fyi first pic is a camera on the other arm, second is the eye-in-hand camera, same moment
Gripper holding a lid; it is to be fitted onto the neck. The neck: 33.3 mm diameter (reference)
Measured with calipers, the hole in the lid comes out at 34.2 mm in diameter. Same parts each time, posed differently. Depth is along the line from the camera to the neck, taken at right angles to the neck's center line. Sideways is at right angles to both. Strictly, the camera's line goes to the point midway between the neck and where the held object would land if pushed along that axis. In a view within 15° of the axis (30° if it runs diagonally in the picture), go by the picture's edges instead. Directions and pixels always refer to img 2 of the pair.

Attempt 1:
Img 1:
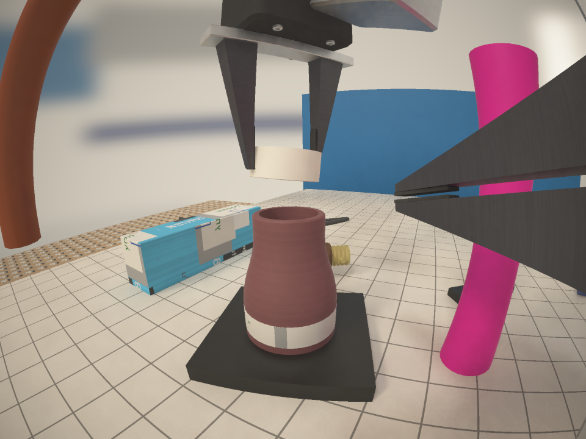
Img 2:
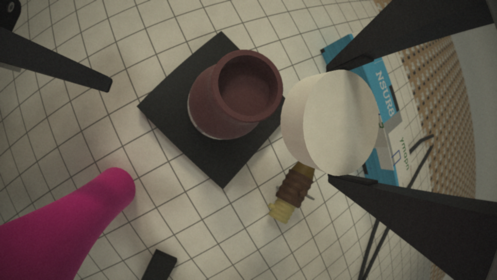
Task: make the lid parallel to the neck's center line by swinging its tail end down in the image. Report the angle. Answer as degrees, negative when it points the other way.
-6

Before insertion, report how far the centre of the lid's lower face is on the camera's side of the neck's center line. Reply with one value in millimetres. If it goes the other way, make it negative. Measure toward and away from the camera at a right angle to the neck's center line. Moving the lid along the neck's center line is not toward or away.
-20.3

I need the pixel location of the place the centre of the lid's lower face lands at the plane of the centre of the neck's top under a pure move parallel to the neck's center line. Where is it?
[304, 123]

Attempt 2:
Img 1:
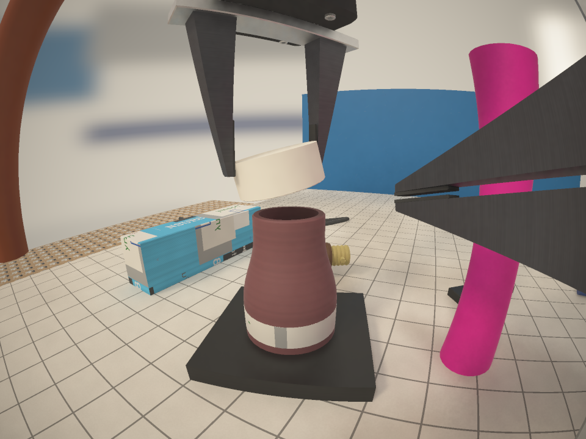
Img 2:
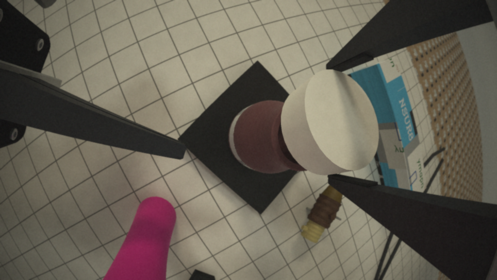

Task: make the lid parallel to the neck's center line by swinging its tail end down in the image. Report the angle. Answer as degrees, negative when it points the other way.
13

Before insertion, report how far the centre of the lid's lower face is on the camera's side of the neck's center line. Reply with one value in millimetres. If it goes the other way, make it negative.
-1.0

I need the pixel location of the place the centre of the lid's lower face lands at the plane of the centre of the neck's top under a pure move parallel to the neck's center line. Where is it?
[305, 130]
